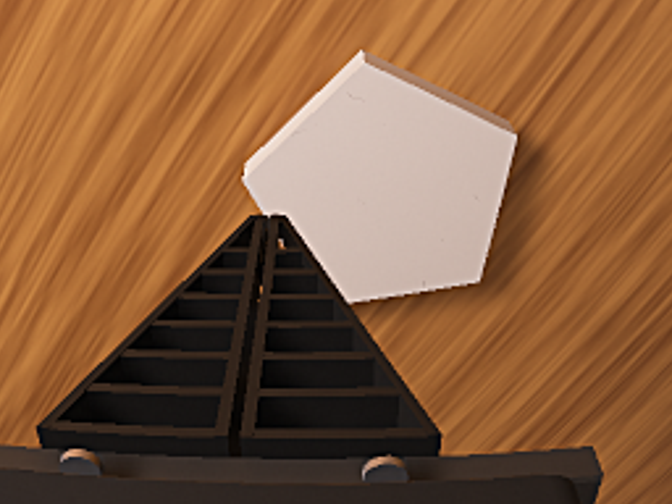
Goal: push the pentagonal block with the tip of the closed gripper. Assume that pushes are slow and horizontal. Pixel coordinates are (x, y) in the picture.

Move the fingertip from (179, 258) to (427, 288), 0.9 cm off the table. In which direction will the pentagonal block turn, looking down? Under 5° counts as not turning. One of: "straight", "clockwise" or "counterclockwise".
counterclockwise
